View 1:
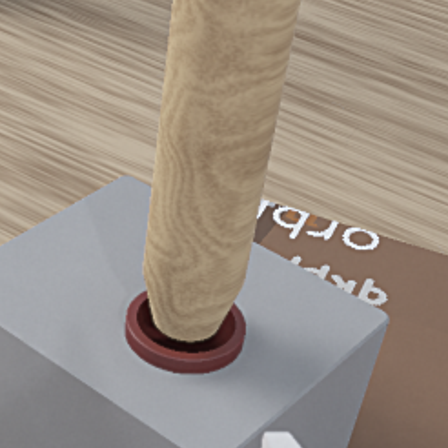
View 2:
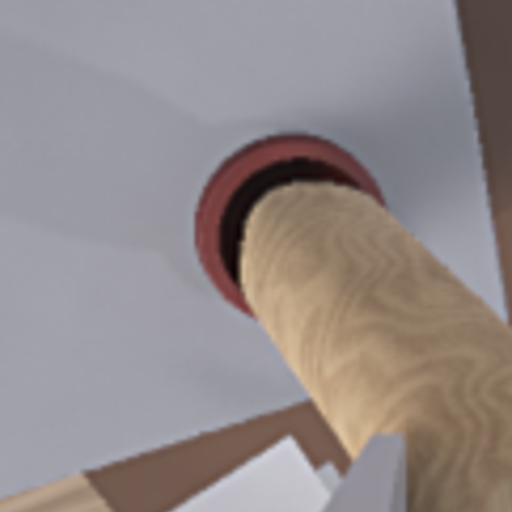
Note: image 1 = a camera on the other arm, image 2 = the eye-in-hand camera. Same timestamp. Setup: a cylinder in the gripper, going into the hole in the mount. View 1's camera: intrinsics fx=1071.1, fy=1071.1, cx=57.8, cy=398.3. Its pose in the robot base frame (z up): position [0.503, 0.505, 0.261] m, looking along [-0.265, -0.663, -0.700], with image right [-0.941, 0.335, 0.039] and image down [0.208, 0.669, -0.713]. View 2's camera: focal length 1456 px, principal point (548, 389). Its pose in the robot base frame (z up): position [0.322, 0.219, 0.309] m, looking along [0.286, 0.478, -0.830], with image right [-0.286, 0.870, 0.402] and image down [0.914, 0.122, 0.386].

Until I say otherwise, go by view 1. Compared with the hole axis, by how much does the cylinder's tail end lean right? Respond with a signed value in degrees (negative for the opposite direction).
0
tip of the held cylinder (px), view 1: (186, 319)
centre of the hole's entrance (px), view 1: (186, 319)
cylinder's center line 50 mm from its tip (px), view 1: (210, 167)
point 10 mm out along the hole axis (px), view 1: (190, 292)
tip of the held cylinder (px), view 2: (297, 235)
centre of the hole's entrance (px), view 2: (297, 235)
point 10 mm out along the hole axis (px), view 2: (312, 252)
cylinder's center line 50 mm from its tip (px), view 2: (385, 337)
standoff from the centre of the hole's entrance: 0.2 mm
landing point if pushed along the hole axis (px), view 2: (297, 235)
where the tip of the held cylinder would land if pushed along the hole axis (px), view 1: (186, 319)
